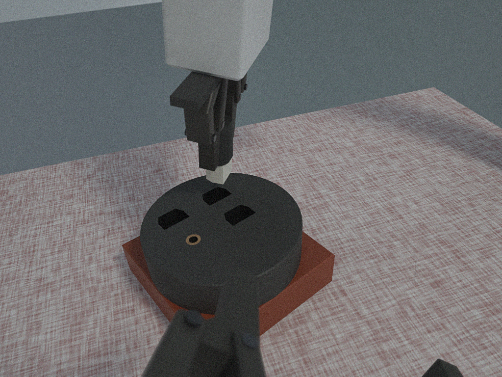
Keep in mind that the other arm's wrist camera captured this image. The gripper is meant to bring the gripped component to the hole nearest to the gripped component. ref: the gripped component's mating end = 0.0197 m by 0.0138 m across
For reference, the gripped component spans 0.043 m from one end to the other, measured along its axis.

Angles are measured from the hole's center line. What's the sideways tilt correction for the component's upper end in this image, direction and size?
Left, 5°

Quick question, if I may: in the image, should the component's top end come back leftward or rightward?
It should come back 5° leftward.

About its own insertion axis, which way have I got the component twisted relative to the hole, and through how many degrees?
Counterclockwise, through 35 degrees.

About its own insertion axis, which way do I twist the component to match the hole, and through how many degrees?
Clockwise, through 35 degrees.

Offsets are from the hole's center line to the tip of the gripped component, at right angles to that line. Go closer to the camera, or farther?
Closer.

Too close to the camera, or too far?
Too far.

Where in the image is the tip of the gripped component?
(218, 175)

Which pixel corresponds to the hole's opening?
(215, 195)

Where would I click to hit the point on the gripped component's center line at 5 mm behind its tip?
(218, 169)

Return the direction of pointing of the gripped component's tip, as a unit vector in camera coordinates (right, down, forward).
[-0.03, 0.82, 0.58]

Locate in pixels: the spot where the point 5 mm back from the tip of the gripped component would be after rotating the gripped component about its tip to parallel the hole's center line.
(217, 170)

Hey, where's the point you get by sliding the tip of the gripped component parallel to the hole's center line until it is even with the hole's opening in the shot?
(220, 192)
